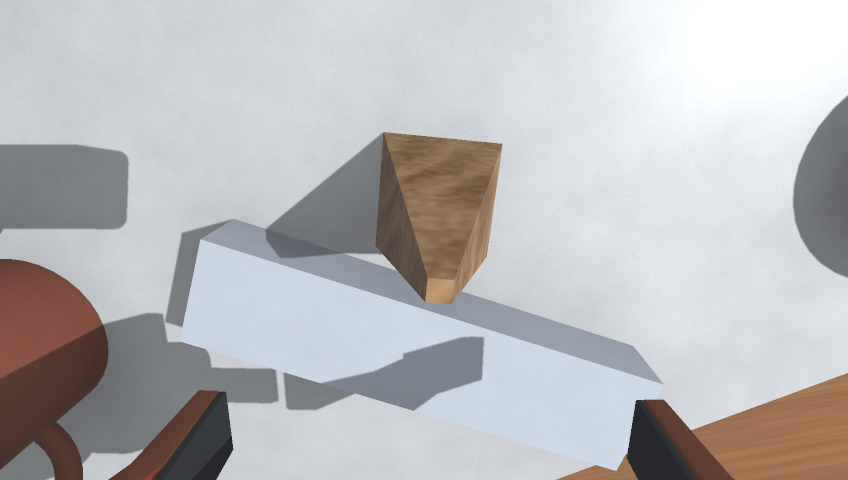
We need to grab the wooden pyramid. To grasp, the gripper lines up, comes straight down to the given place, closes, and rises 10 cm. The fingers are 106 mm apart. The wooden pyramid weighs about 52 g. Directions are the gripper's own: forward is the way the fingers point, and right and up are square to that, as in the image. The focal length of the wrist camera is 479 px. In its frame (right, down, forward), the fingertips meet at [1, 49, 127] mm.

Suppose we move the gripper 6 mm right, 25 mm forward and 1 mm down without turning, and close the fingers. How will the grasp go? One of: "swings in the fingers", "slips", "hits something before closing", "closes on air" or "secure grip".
closes on air

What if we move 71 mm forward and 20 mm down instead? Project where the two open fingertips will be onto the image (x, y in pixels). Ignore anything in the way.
[304, 352] and [557, 357]

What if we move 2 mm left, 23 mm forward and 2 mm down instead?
[252, 378] and [592, 385]

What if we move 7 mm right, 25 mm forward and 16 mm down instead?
[289, 412] and [615, 418]

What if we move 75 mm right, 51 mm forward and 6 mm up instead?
[492, 320] and [788, 325]

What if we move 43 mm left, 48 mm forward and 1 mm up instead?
[165, 330] and [457, 336]
